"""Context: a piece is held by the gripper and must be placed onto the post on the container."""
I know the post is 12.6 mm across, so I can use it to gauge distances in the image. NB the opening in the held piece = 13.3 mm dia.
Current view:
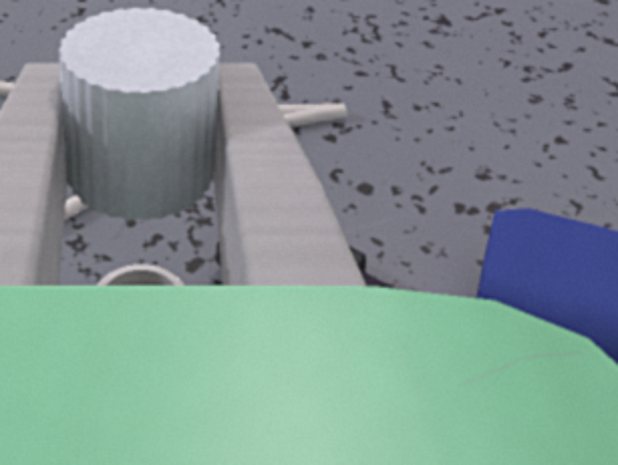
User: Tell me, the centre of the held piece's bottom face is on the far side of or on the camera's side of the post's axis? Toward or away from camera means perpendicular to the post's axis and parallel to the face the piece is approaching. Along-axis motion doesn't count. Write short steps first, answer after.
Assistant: Leading end at [139, 170], post at [140, 298]
Gap along the axis ≈ 18.1 mm
Pushed straight on, it lands at [141, 274]
Its miss has a component of 24.1 px away from the camera
Scale that way ≈ 5.75 px/mm
Offset = 24.1 / 5.75 = 4.2 mm
Final answer: Far side

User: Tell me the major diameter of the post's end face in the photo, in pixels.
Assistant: 97

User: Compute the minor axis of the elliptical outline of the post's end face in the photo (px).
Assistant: 74

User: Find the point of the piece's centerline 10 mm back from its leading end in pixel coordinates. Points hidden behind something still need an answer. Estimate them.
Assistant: [139, 104]

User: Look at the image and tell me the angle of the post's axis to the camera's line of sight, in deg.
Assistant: 42

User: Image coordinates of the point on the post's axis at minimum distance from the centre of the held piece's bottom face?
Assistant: [137, 193]

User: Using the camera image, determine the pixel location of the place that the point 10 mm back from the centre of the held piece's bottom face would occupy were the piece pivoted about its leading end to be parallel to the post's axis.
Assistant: [138, 104]

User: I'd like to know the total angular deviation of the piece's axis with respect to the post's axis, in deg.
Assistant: 1
